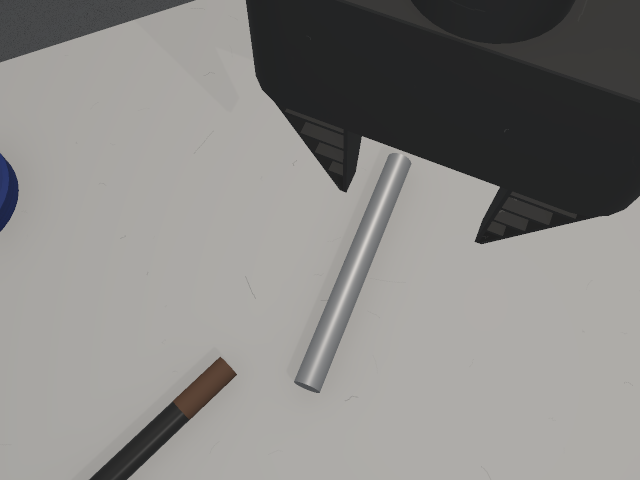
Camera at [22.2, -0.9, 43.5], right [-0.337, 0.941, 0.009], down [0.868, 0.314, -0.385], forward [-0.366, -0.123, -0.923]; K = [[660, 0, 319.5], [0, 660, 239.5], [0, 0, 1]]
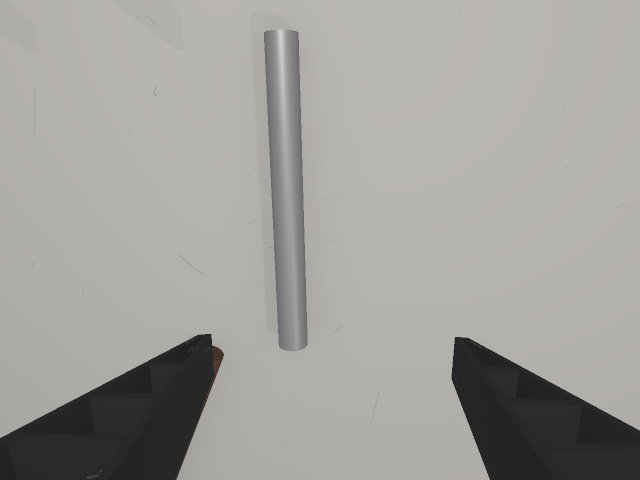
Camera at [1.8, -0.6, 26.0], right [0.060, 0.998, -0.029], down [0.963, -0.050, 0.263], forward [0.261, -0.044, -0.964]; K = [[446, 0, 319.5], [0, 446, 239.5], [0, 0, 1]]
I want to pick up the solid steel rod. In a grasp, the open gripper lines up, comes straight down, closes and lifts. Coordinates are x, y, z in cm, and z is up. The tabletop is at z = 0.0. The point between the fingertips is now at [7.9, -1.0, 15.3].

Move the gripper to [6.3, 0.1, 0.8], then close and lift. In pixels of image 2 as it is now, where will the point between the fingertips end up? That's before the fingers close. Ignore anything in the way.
[351, 200]

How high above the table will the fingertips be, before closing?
0.8 cm

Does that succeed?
No.

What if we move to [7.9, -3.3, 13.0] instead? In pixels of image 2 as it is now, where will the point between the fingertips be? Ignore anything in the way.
[259, 322]
